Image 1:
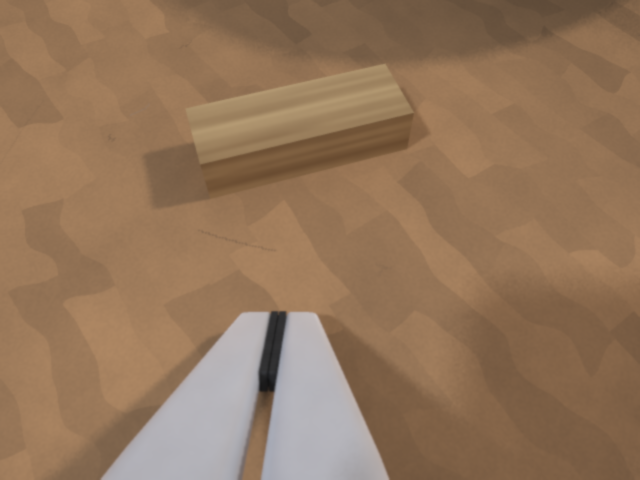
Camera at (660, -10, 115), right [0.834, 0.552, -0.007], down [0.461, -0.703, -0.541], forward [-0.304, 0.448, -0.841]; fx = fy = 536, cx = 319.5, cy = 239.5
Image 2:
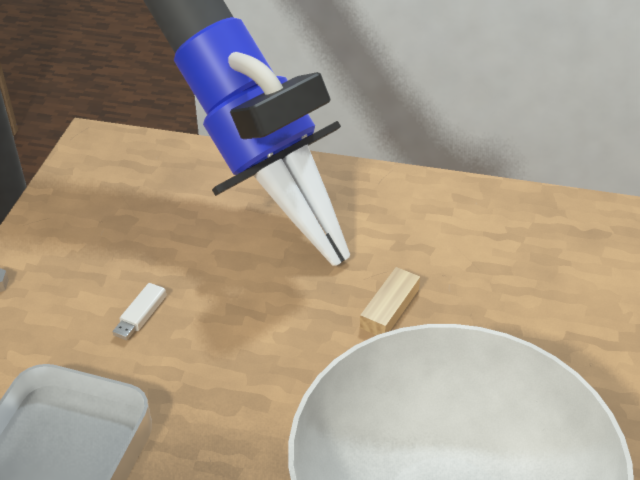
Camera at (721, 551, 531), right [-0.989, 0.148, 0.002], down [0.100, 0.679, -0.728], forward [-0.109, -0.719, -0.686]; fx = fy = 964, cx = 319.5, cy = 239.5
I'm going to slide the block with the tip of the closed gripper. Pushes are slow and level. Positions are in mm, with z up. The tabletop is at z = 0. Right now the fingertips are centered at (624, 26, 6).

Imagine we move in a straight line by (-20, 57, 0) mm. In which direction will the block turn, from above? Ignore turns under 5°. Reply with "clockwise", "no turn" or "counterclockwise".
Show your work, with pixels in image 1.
The push goes from (279, 318) to (342, 126).
In image 1, it goes mostly up.
The center of mass is at (300, 129).
The push's line passes right of the center of mass.
Pushing up, right of the center of mass, turns it counterclockwise.
Answer: counterclockwise
